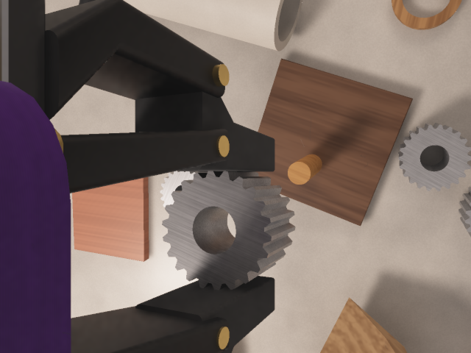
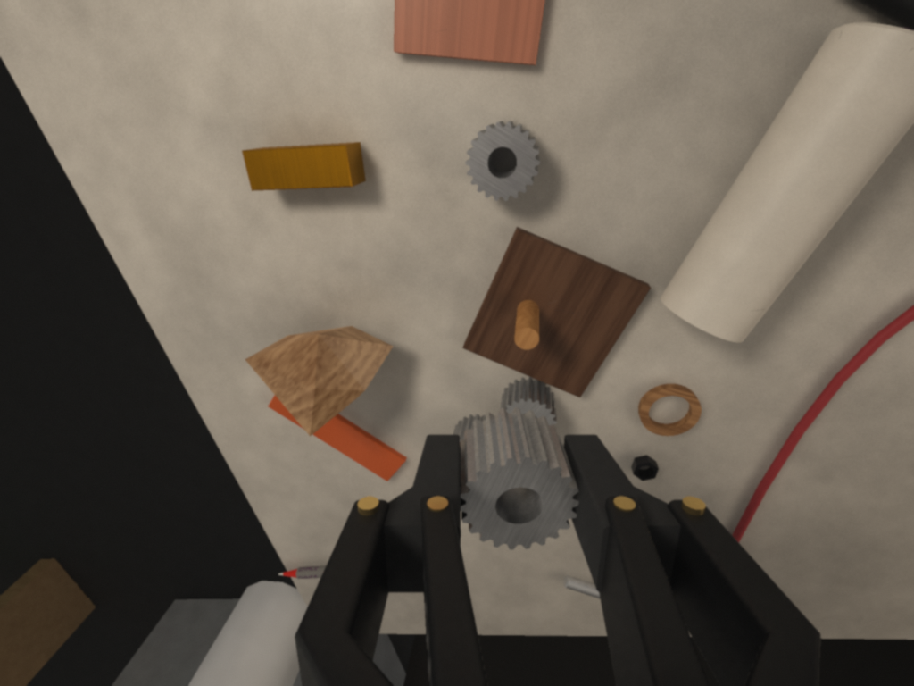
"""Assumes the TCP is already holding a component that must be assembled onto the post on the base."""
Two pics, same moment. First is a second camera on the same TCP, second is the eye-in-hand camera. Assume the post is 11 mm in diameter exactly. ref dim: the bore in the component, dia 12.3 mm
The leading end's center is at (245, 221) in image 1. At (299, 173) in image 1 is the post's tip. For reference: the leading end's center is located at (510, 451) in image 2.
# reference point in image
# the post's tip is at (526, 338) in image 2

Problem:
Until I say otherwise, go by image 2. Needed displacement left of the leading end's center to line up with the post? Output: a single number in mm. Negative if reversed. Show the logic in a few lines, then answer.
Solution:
Leading end at (510, 451), post at (526, 338)
Gap along the axis ≈ 78.0 mm
Pushed straight on, it lands at (519, 338)
Its miss has a component of 7.7 px left
Scale that way ≈ 2.24 px/mm
Offset = 7.7 / 2.24 = 3.4 mm
=> -3.4
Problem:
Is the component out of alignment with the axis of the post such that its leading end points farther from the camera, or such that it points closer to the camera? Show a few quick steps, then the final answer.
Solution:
Leading end at (510, 451)
20 mm back along its center line: (518, 499)
If it were straight, that would be at (506, 501)
The difference has a component of 2.2 px closer to the camera
At about 2.82 px/mm, that's 2.2 / 2.82 = 0.8 mm
Its rear end leans asin(0.8 / 20) = 2° that way, so its leading end points farther from the camera
=> farther
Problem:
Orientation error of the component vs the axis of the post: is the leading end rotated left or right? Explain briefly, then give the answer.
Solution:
Leading end at (510, 451)
20 mm back along its center line: (518, 499)
If it were straight, that would be at (506, 501)
The difference has a component of 11.8 px right
At about 3.85 px/mm, that's 11.8 / 3.85 = 3.1 mm
Its rear end leans asin(3.1 / 20) = 9° that way, so its leading end points left
=> left
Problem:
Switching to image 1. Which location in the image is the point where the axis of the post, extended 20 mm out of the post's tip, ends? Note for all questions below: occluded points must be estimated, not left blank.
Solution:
(289, 180)
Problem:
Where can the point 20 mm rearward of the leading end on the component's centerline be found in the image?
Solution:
(217, 229)
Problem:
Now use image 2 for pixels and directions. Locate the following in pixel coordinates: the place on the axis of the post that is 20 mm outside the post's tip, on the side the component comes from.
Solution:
(525, 360)
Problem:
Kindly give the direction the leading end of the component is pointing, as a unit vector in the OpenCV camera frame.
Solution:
[0.00, -0.42, 0.91]
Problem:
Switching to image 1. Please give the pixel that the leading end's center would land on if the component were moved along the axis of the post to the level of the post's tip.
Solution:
(299, 180)
